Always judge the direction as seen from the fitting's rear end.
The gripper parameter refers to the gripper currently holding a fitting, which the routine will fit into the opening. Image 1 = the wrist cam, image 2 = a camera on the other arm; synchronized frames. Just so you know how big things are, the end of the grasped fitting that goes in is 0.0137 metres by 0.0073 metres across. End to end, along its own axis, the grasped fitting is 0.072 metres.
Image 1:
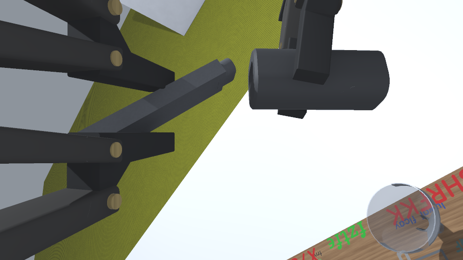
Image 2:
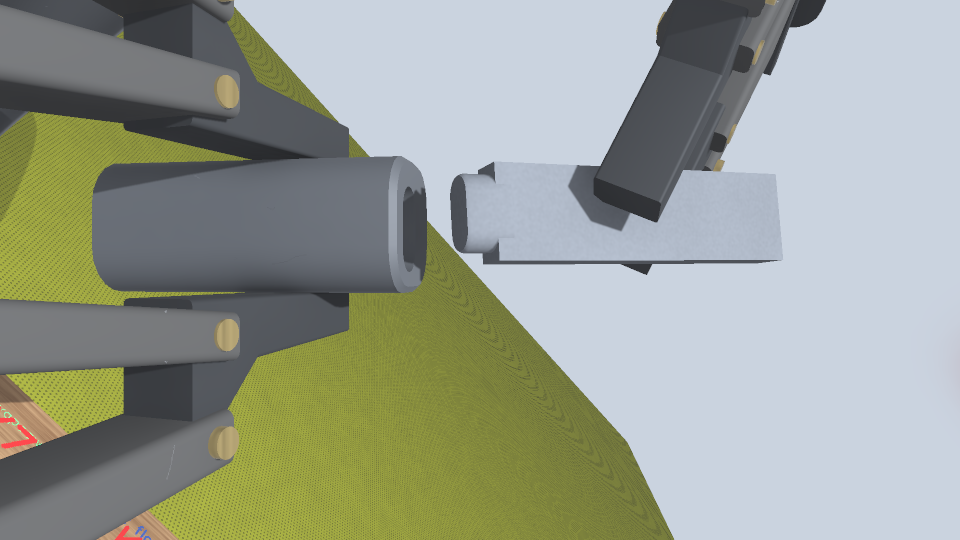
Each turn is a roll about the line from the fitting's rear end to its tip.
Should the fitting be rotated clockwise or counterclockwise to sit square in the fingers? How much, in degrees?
Clockwise, 22°
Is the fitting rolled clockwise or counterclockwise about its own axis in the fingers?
Counterclockwise
